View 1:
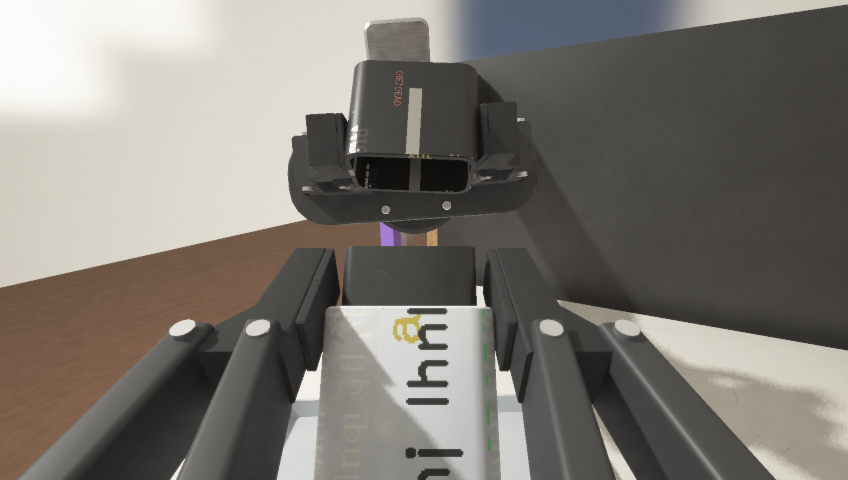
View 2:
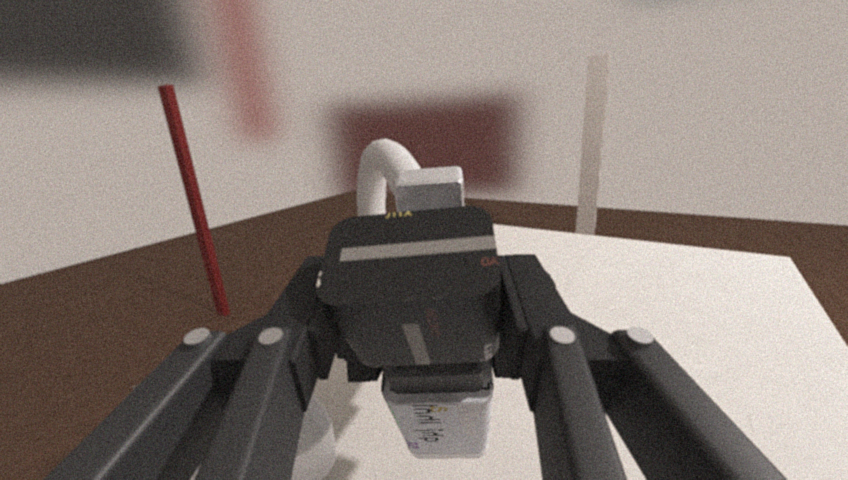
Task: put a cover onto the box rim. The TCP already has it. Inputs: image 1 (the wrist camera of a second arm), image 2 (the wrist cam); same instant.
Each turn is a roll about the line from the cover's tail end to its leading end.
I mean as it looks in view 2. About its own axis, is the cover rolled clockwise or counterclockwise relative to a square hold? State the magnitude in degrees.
0 degrees

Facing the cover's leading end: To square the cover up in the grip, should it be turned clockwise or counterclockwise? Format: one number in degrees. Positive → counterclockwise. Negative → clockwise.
0

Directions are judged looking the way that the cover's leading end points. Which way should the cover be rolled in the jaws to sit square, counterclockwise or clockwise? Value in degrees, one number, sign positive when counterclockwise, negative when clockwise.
0

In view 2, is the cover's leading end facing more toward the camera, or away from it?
away
